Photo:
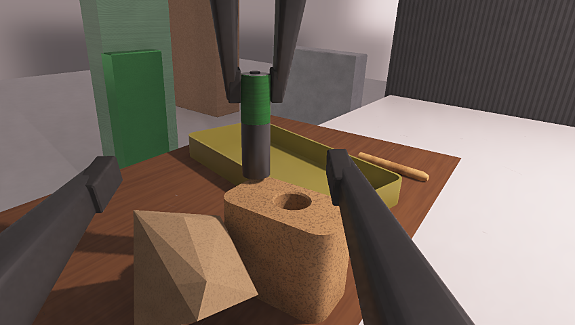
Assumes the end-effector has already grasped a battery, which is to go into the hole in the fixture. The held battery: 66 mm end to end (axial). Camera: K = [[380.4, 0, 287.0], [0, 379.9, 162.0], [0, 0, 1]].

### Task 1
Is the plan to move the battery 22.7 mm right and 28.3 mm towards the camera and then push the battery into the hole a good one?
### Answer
Not yet. Swing the battery's rear end 2° towards the camera, pivoting on its lower end. Then make that move, and guide it straight in.
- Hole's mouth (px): [291, 200]
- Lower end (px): [256, 174]
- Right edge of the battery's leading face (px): [270, 174]
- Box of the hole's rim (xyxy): [274, 192, 309, 209]
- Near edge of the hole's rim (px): [292, 209]
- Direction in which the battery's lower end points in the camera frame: [-0.02, 0.94, 0.35]
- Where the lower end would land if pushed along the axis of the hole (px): [256, 178]
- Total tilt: 3°
